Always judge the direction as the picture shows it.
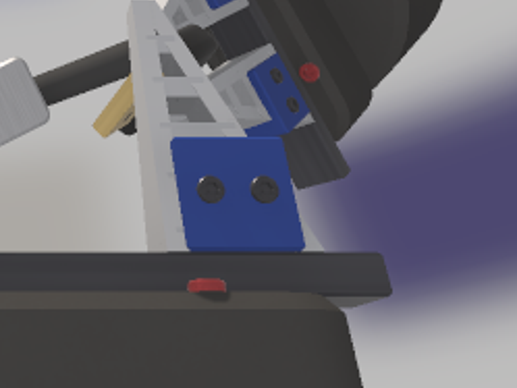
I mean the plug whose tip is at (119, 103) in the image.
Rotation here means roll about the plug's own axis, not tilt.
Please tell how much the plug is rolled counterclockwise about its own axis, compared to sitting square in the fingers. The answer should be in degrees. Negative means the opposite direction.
23

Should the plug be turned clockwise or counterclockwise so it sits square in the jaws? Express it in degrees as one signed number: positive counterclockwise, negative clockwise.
-23

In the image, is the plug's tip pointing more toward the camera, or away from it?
Toward
